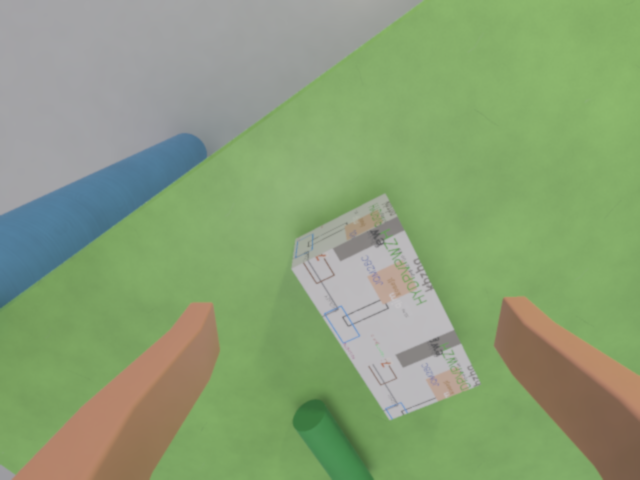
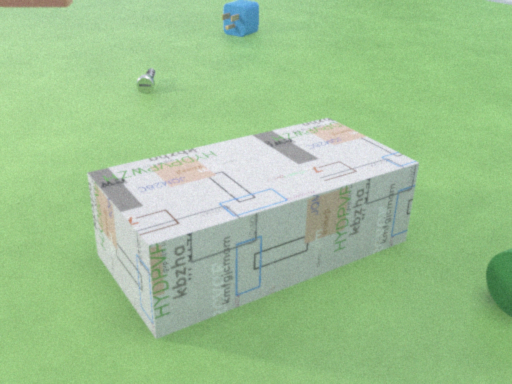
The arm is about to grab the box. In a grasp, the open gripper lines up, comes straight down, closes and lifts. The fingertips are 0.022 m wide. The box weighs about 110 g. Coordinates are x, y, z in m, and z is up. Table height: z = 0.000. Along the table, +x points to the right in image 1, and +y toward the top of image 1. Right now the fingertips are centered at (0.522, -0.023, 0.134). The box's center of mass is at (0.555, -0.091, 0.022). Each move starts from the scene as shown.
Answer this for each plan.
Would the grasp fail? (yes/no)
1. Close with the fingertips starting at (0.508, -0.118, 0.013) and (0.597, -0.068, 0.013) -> no
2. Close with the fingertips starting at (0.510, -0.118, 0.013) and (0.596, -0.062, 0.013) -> no
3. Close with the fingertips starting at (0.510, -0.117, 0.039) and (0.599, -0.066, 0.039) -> no
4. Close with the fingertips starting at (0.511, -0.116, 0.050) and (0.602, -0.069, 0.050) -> yes
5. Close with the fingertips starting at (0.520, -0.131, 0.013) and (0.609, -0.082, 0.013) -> no
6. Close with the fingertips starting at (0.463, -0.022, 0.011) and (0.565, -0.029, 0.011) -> yes
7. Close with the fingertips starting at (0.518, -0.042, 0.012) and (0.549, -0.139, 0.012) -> yes
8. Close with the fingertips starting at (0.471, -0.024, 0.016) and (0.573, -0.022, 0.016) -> yes
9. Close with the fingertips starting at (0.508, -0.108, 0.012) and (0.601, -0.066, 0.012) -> no
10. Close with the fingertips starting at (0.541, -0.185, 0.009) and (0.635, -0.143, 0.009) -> yes
